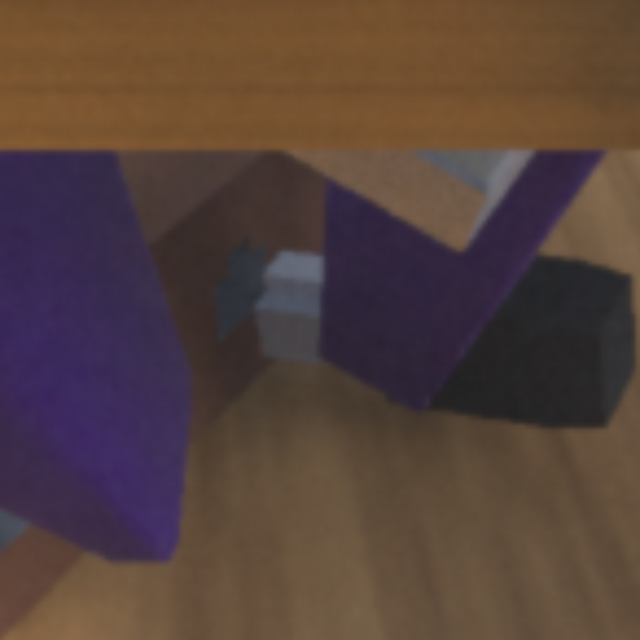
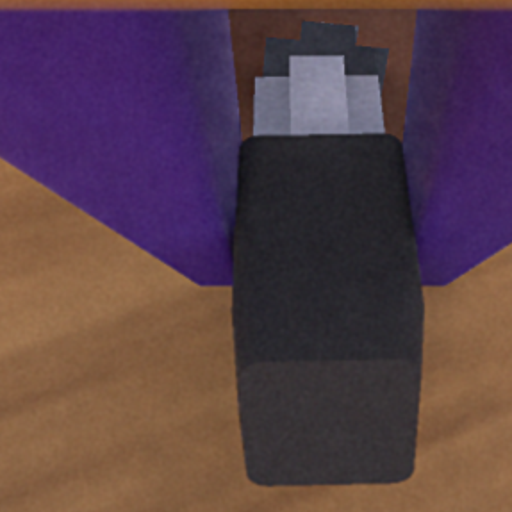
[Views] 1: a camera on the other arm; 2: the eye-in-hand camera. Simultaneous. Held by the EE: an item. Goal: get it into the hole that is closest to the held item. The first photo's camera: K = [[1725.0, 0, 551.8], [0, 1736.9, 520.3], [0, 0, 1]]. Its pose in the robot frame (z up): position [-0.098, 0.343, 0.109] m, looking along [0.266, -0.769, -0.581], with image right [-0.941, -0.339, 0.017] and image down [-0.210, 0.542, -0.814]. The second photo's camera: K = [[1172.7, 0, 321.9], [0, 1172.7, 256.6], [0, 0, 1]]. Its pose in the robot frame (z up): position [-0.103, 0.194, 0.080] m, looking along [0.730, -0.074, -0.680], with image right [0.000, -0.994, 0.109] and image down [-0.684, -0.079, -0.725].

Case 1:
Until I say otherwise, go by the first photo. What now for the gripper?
Tilt the item's rear end 3° down in the image, pivoting on its tip. Twist it 6° clockwise, as seen from its rear end. Shift the item 0.6 mm up in the image. Then push it straight in.
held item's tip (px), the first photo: (278, 303)
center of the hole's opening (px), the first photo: (242, 291)
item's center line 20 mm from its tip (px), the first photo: (440, 326)
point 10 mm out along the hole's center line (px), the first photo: (320, 306)
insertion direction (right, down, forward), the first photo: [-0.94, -0.21, 0.27]
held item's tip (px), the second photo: (316, 104)
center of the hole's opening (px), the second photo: (324, 73)
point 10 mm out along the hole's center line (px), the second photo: (324, 134)
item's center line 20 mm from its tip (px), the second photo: (322, 236)
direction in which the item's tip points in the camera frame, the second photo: [-0.03, -0.65, 0.76]
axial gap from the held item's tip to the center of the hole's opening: 5.0 mm
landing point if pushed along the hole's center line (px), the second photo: (316, 74)
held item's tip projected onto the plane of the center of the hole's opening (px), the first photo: (239, 295)
